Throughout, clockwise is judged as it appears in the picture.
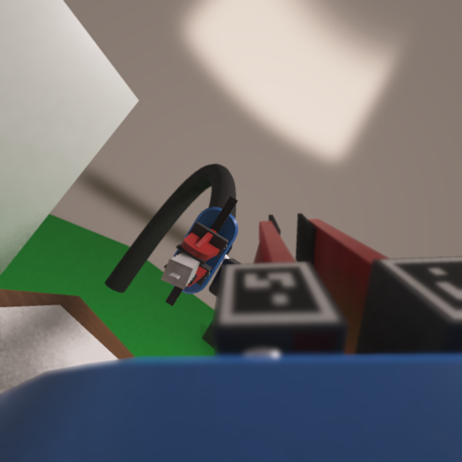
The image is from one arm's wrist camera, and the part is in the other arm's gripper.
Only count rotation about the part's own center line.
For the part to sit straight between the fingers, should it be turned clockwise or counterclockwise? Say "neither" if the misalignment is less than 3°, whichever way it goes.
clockwise
